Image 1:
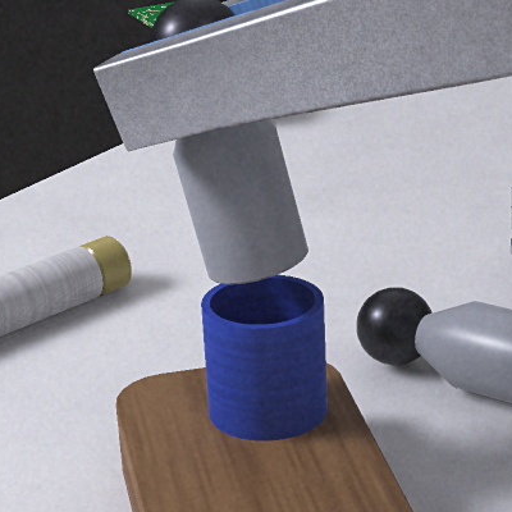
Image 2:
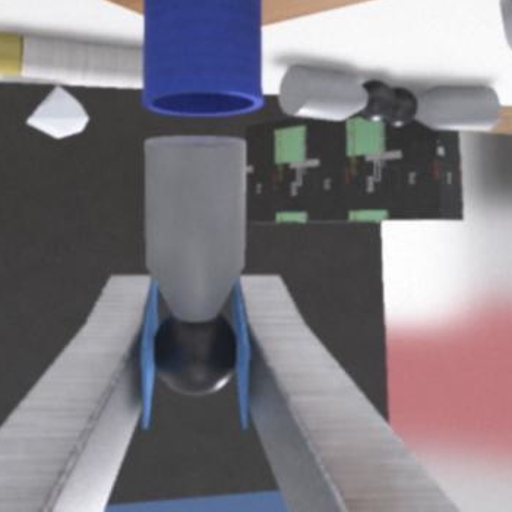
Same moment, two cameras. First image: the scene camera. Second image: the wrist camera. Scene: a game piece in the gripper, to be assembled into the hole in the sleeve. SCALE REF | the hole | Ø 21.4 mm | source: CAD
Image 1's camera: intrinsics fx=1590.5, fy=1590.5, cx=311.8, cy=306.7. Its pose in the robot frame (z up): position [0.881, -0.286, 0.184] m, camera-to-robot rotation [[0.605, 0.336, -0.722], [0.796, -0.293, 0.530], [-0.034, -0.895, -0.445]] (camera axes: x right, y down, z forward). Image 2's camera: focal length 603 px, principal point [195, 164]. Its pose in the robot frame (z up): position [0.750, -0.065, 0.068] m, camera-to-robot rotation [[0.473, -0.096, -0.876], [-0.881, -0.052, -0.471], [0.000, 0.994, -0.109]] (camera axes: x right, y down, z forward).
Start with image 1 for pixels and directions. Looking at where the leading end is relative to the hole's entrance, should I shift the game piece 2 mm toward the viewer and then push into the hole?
Not yet. Tilt the game piece's back end 12° to the right and 6° toward the viewer, pivoting on its leading end. Then make that move, and slide it straight in.
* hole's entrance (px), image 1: [262, 300]
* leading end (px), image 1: [258, 264]
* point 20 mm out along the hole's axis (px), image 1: [257, 209]
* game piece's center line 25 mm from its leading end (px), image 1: [226, 146]
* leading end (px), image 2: [195, 139]
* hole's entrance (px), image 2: [202, 104]
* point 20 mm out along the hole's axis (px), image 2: [202, 201]
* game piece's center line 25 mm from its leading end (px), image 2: [195, 257]
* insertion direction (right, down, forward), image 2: [0.00, -0.99, 0.11]
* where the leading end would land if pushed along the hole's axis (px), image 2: [195, 105]
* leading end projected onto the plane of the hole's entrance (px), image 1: [260, 296]
